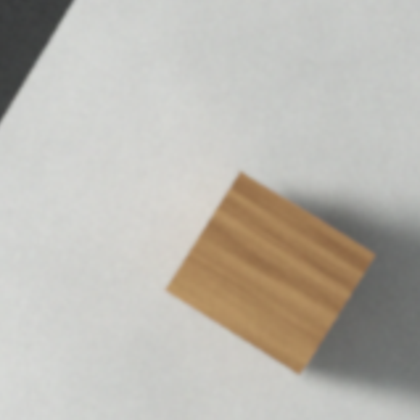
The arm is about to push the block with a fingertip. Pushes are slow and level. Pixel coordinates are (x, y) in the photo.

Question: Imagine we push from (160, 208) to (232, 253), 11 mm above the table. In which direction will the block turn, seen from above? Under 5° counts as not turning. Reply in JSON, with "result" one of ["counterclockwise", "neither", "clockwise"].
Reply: {"result": "neither"}
